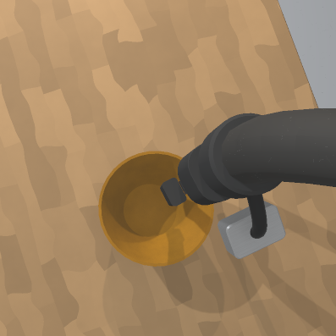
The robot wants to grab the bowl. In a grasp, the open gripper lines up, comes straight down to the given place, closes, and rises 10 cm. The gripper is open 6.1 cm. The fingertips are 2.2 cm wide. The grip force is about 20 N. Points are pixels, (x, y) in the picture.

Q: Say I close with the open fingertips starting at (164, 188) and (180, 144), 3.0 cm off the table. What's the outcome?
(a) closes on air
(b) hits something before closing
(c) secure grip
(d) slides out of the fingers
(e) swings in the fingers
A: e
